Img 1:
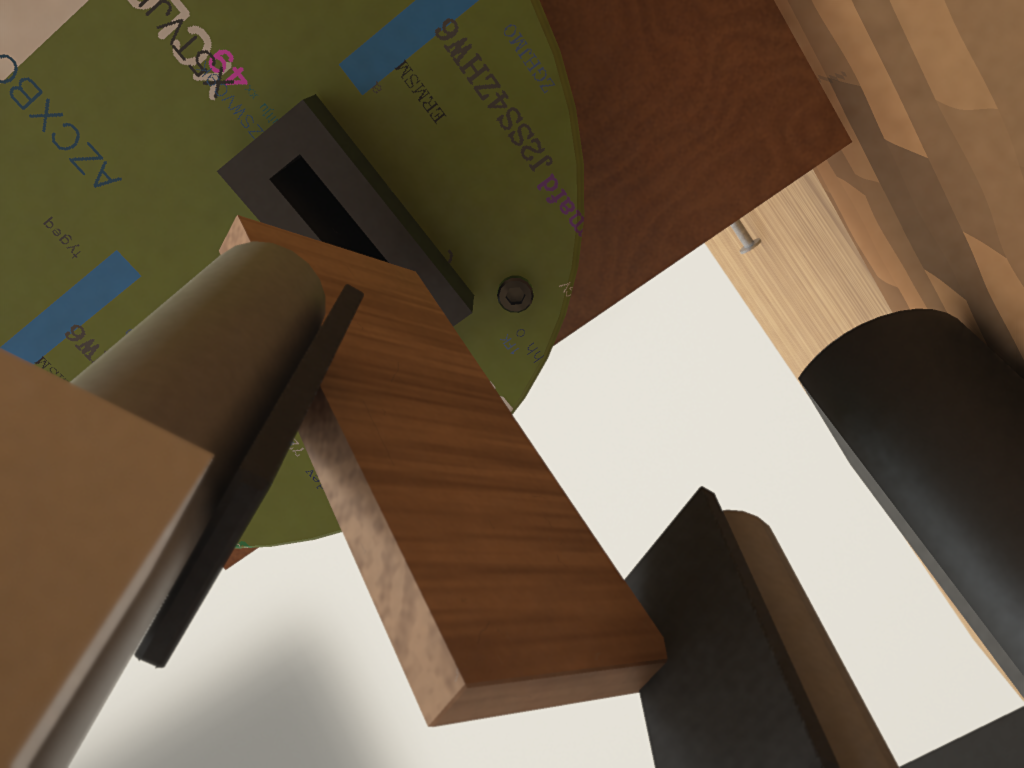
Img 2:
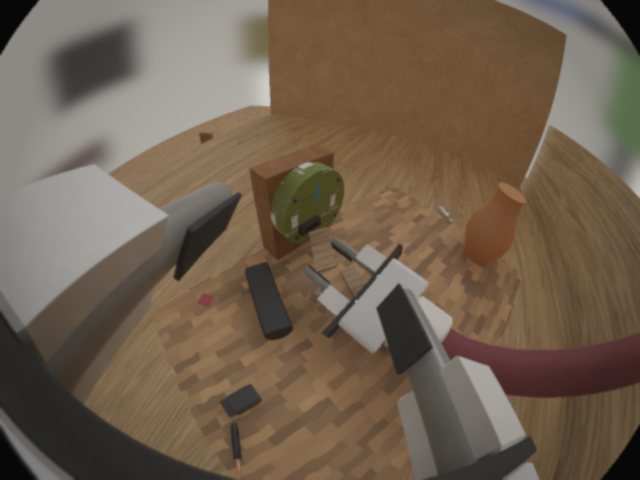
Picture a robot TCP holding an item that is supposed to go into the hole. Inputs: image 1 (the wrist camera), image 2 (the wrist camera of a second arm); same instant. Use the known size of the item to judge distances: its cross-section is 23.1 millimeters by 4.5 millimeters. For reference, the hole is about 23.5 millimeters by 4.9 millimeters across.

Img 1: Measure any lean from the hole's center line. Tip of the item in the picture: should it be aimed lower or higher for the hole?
lower

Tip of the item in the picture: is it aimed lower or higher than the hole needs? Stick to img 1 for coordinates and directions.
higher

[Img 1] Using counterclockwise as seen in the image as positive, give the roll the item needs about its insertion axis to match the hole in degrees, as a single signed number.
-21.6

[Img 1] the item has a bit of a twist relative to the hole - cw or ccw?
ccw

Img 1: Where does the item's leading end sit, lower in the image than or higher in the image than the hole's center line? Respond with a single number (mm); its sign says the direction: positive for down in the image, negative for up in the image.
-0.8

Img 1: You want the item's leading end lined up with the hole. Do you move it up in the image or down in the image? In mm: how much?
Down, 0.8 mm

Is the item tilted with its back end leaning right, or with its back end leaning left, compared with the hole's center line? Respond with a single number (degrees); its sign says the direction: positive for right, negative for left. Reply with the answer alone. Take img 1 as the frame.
26.4

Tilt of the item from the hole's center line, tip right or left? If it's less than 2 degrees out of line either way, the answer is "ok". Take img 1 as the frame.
Left
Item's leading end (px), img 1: (324, 260)
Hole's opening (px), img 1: (349, 244)
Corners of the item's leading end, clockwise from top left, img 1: (236, 213), (415, 270), (396, 300), (218, 249)
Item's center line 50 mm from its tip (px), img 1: (535, 632)
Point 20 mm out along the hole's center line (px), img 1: (316, 292)
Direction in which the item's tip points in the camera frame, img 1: [-0.46, -0.65, 0.61]
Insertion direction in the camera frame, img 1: [-0.01, -0.40, 0.92]
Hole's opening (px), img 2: (311, 227)
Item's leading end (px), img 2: (318, 230)
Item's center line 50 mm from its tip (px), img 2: (325, 265)
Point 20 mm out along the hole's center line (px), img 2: (323, 235)
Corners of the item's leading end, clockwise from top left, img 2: (308, 232), (326, 226), (327, 228), (310, 234)
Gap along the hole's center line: 10.4 mm
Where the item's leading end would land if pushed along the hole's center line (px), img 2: (312, 226)
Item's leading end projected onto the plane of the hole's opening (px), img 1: (340, 238)

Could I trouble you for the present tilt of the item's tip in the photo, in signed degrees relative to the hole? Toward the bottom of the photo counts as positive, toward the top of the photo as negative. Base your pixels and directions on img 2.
-31.7°

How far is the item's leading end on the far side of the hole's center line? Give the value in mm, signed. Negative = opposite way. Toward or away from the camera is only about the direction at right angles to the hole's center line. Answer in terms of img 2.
0.4

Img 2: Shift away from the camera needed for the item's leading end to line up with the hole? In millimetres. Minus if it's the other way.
-0.4
